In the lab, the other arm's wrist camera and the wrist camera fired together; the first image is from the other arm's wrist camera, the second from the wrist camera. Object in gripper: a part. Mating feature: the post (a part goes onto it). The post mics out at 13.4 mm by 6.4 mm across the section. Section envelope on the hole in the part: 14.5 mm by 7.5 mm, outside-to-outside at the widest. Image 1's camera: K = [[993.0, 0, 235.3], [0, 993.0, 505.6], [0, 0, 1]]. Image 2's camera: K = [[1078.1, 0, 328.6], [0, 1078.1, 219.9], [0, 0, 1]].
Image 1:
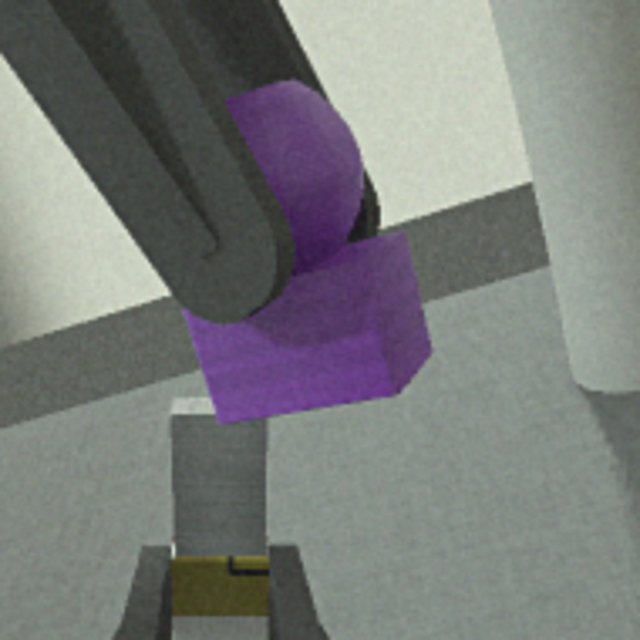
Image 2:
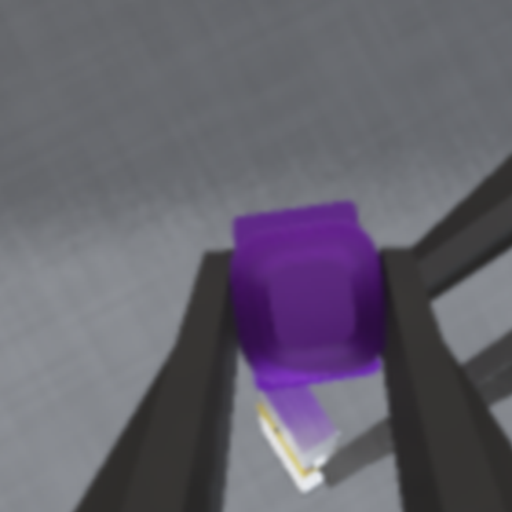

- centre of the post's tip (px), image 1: [218, 406]
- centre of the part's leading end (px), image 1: [326, 389]
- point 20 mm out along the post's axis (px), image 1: [218, 264]
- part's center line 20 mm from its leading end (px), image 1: [285, 235]
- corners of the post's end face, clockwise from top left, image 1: [172, 398], [265, 397], [267, 414], [170, 415]
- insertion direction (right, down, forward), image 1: [0.00, 0.89, 0.46]
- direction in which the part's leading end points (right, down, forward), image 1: [0.28, 0.90, 0.32]
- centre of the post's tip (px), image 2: [296, 406]
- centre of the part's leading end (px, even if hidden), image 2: [301, 289]
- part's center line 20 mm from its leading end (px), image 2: [307, 297]
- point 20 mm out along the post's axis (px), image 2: [295, 383]
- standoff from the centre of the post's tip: 6.3 mm
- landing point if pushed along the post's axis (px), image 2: [302, 299]
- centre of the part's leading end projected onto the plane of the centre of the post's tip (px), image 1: [324, 433]
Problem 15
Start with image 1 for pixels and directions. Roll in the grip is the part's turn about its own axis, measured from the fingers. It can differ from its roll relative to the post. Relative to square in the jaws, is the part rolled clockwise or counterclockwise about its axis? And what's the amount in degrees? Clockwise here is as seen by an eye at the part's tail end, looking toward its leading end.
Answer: 7 degrees counterclockwise
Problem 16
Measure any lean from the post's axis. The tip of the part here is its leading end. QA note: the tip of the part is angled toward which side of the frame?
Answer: Right
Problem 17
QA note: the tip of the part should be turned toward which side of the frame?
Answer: Left
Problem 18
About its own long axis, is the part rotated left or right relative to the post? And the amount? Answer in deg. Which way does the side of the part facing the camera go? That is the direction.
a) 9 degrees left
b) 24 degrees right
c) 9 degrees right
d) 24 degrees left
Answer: d
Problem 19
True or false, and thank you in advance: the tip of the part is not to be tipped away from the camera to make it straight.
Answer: False
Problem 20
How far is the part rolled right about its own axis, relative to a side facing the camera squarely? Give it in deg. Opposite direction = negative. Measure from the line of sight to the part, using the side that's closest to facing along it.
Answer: -23
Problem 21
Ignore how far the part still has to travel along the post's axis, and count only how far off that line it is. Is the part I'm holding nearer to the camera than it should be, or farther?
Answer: It's nearer than it should be.
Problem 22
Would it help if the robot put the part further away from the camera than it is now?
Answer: Yes
